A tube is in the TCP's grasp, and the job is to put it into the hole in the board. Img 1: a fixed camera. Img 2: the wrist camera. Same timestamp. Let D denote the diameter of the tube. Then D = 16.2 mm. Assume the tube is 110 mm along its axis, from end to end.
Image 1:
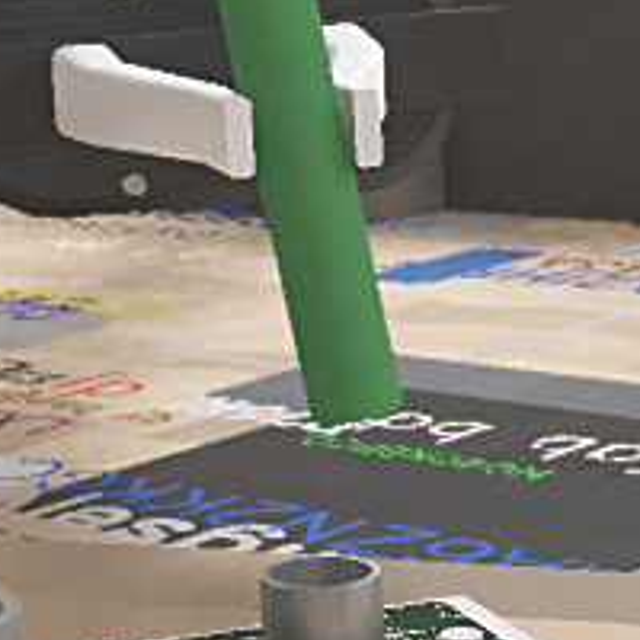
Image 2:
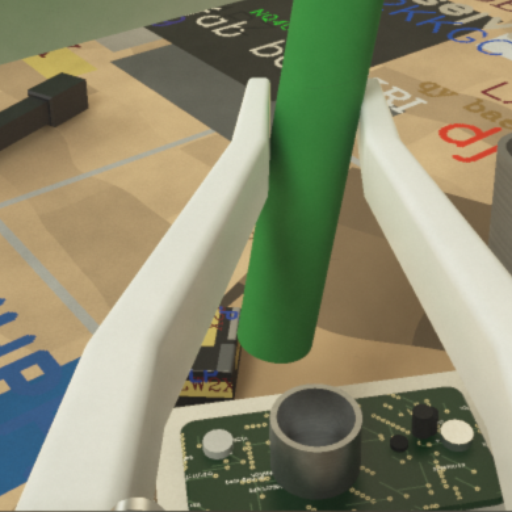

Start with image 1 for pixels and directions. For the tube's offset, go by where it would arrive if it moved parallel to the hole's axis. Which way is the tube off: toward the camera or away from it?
Away from the camera, 6.5 mm.
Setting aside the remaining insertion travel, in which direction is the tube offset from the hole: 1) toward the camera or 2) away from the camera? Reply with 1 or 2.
2
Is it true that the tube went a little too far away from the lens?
Yes
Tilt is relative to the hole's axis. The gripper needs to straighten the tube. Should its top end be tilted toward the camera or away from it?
away
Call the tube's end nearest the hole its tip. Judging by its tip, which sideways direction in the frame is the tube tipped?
Right
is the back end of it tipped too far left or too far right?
left
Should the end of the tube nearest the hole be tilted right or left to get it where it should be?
left
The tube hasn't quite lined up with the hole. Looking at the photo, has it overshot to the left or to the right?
It has overshot to the right.
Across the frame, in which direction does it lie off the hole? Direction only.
right
